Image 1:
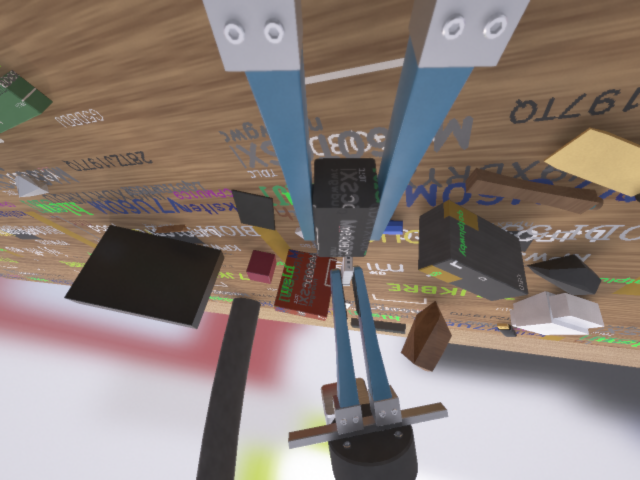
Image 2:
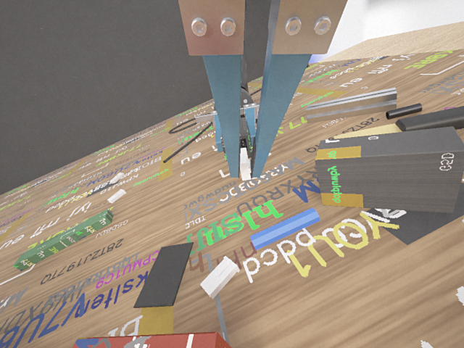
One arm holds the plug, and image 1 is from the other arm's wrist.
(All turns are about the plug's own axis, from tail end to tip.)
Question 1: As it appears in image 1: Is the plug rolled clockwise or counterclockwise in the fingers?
Clockwise
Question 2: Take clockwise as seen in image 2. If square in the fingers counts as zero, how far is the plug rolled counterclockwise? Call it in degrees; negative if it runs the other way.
11
